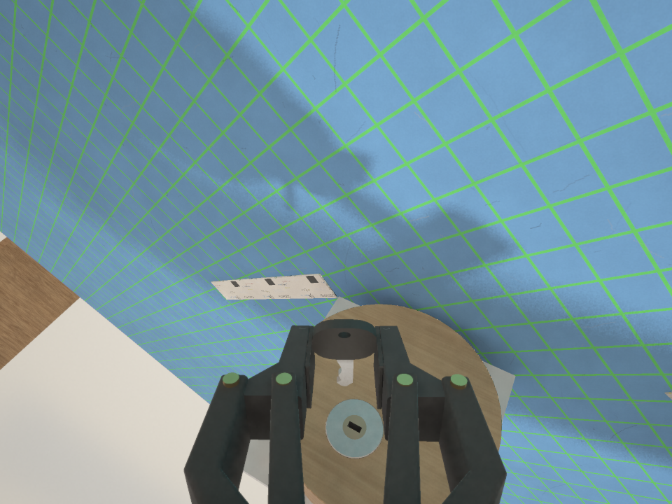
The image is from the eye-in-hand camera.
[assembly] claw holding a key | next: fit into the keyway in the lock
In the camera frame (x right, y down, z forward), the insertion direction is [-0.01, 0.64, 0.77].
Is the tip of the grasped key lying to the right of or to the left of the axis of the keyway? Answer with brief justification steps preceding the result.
Tip at (344, 383), keyway at (354, 427)
Gap along the axis ≈ 70.3 mm
Pushed straight in, it lands at (341, 439)
Its miss has a component of 12.0 px to the left
Scale that way ≈ 1.93 px/mm
Offset = 12.0 / 1.93 = 6.2 mm
Final answer: left

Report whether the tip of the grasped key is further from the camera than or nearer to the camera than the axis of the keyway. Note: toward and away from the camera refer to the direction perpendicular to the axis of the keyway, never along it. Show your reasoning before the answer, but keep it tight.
Tip at (344, 383), keyway at (354, 427)
Gap along the axis ≈ 70.3 mm
Pushed straight in, it lands at (341, 439)
Its miss has a component of 13.7 px nearer to the camera
Scale that way ≈ 1.98 px/mm
Offset = 13.7 / 1.98 = 6.9 mm
Final answer: nearer

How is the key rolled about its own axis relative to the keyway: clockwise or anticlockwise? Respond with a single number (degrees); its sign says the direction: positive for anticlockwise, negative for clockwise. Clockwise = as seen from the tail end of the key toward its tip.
+27

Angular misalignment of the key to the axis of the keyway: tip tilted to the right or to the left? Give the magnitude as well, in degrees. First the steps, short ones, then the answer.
Tip at (344, 383)
30 mm back along its center line: (344, 345)
If it were straight, that would be at (346, 346)
The difference has a component of 1.9 px to the left
At about 2.95 px/mm, that's 1.9 / 2.95 = 0.6 mm
Its tail end leans asin(0.6 / 30) = 1° that way, so its tip points to the right
Final answer: right, 1 degree
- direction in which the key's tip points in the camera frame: [0.01, 0.65, 0.76]
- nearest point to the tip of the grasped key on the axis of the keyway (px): (361, 368)
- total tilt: 1 degree
